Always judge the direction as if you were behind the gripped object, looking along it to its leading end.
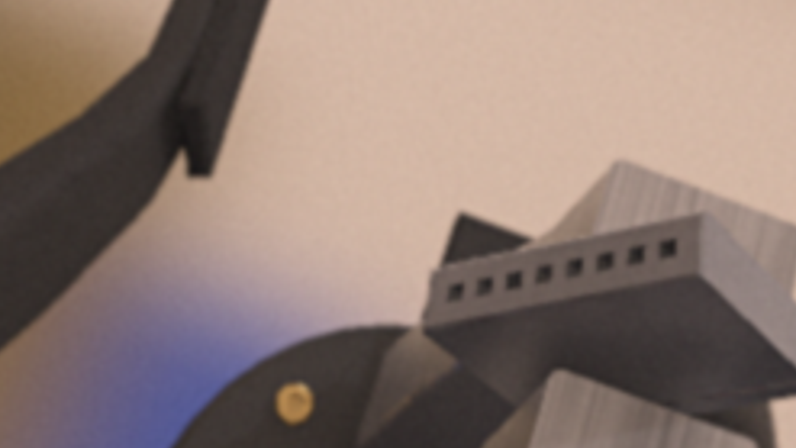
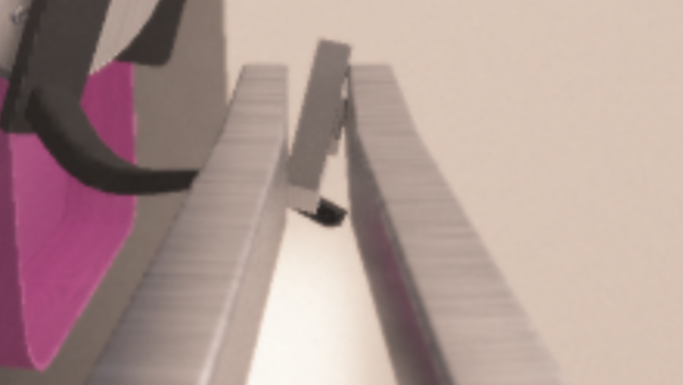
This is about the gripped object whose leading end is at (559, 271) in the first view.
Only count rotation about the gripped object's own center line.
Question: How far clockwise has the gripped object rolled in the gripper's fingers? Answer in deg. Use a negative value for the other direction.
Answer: 13
